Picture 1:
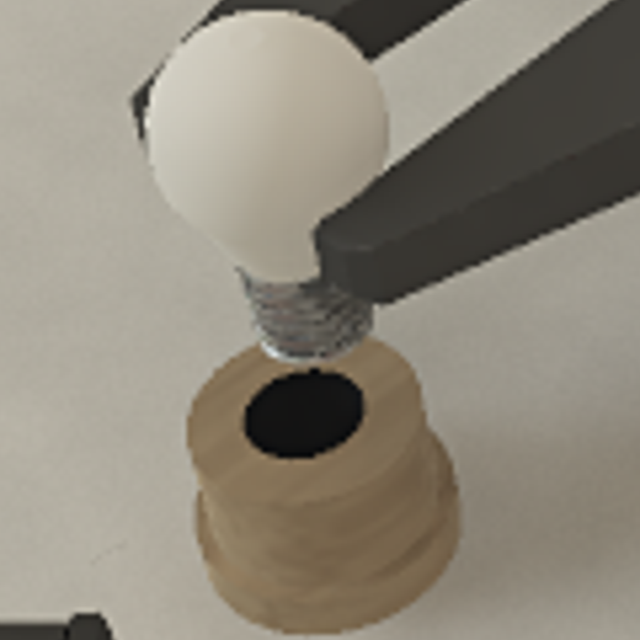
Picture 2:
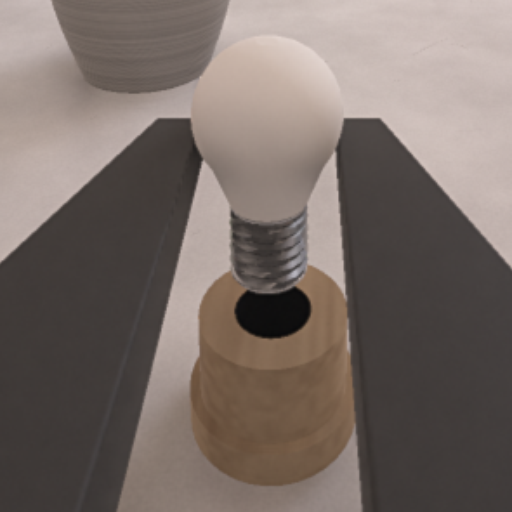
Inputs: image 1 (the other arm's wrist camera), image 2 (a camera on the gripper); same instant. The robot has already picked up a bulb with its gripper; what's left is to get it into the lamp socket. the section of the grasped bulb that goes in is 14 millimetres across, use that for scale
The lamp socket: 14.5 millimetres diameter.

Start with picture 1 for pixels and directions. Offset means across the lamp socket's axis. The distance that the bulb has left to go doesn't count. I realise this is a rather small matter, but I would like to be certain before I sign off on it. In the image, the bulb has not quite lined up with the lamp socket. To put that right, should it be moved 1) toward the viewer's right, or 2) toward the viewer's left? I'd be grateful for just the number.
2
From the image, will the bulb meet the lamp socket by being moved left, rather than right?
Yes
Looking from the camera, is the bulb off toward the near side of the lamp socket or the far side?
Far side
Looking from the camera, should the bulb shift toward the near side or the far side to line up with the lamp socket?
Near side
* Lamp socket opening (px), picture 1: [304, 413]
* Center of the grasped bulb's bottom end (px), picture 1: [315, 325]
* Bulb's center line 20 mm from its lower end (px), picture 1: [285, 198]
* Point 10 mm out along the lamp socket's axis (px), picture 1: [289, 354]
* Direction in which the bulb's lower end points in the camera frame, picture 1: [0.06, 0.74, 0.67]
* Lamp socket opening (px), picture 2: [273, 308]
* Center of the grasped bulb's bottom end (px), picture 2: [269, 268]
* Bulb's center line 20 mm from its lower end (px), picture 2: [268, 165]
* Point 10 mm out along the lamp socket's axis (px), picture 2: [272, 261]
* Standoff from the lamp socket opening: 12 mm
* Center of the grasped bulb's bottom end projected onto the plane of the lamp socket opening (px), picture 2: [269, 325]
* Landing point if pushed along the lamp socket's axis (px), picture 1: [332, 395]
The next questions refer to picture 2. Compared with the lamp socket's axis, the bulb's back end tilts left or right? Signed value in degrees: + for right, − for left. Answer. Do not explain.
0
